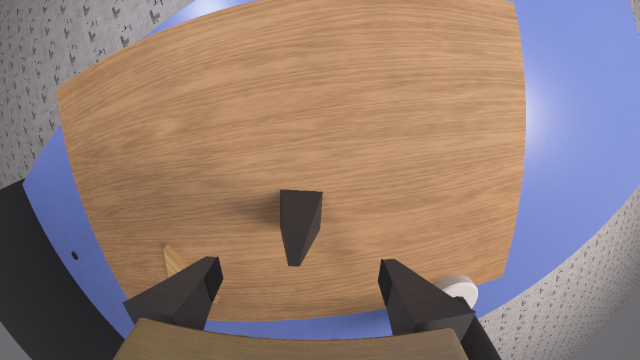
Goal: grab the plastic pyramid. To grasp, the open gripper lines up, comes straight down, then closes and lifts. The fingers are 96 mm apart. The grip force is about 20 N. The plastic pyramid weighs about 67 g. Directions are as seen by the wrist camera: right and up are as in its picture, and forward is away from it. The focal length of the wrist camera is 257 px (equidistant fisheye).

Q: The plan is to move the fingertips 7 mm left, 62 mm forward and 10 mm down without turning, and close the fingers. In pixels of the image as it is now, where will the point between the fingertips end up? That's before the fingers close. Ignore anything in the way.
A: (296, 256)

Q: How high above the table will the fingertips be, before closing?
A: 71 mm

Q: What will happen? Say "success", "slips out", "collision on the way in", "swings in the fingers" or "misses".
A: success

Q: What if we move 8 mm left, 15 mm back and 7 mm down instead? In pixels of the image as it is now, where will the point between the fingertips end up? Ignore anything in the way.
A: (282, 293)

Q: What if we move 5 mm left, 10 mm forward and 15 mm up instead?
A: (291, 244)

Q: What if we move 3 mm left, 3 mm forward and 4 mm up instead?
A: (294, 264)
